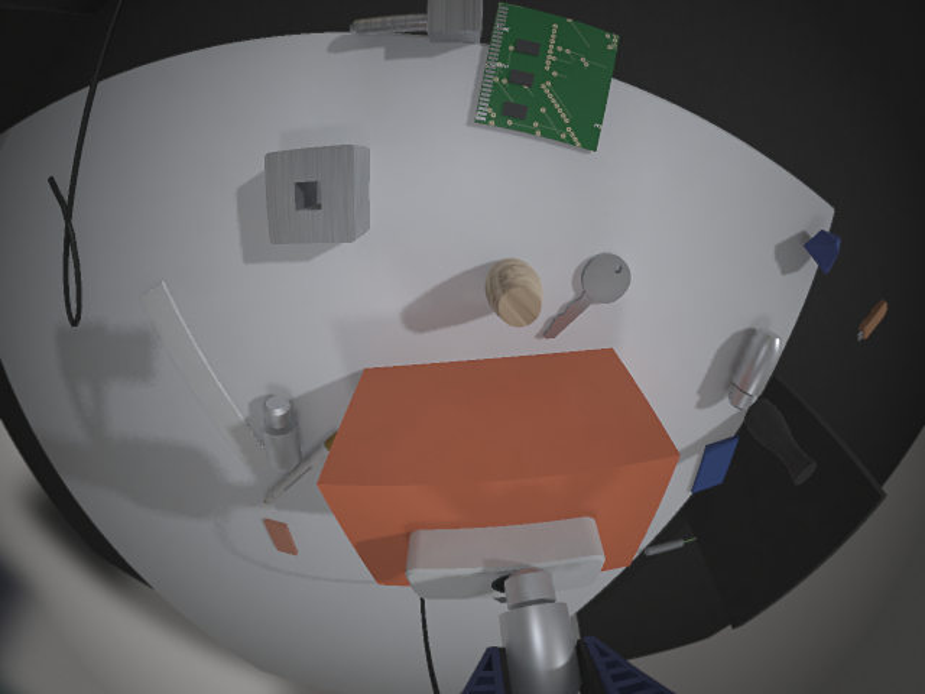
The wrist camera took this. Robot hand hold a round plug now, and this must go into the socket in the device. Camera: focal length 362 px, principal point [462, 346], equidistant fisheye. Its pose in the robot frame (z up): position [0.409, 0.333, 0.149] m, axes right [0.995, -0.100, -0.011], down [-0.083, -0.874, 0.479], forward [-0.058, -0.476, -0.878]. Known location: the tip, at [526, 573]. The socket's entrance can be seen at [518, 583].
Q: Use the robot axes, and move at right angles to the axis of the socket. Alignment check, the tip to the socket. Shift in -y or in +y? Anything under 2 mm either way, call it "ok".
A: -y
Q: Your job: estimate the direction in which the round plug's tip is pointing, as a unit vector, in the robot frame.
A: [-0.06, 0.16, -0.99]
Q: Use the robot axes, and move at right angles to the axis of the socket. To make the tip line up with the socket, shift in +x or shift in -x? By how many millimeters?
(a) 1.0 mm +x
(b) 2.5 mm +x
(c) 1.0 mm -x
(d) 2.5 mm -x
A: d
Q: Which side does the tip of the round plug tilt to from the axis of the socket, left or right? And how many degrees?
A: left, 3°
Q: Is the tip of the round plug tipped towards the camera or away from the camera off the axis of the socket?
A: towards
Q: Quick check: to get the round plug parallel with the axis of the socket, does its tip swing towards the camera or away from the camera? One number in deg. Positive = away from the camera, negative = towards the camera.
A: +9
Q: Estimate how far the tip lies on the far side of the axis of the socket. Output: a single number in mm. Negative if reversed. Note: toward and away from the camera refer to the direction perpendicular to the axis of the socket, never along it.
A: -11.1
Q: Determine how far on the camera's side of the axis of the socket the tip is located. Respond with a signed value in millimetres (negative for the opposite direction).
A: +11.1
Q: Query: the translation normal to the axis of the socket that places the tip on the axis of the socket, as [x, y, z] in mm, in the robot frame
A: [-2.5, -11.3, 0.0]
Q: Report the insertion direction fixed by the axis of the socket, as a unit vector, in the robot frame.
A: [0.00, 0.00, -1.00]
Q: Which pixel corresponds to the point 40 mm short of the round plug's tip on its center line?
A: [544, 685]
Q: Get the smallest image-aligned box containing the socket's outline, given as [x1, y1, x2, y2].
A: [495, 574, 541, 592]
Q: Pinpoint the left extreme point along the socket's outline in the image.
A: [495, 586]
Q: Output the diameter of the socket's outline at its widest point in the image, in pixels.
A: 46 px
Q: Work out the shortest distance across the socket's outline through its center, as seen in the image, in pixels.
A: 17 px
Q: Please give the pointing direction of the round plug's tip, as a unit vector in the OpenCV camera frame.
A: [-0.06, -0.60, 0.79]
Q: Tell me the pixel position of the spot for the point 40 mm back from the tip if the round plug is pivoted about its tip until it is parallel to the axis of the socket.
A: [537, 685]
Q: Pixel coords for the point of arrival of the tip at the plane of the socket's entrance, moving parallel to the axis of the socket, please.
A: [526, 570]
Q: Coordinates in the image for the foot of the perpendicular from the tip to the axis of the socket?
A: [518, 586]
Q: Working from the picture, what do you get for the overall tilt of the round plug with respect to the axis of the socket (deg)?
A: 10°
